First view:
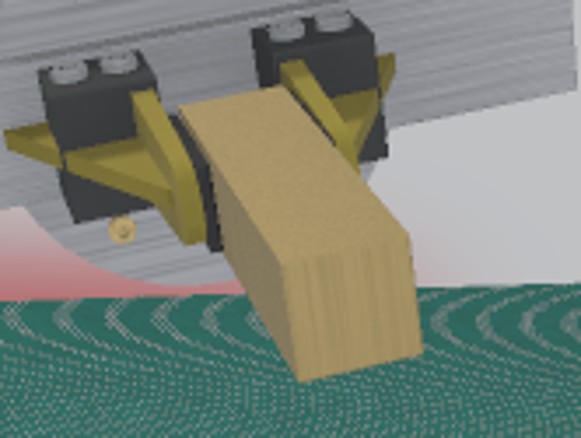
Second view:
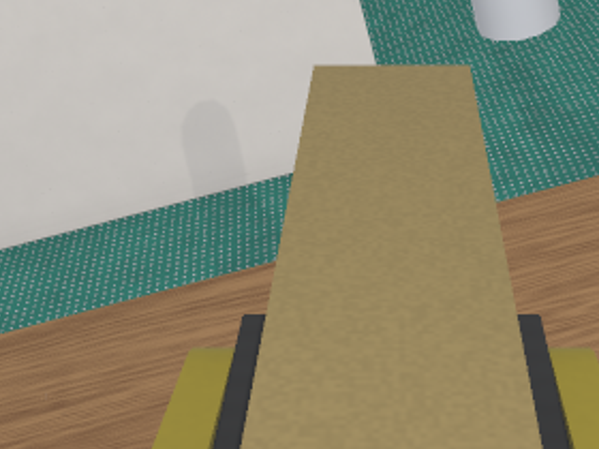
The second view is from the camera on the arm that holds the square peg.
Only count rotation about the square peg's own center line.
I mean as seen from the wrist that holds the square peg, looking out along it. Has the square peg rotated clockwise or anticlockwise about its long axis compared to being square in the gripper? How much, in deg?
0.0°
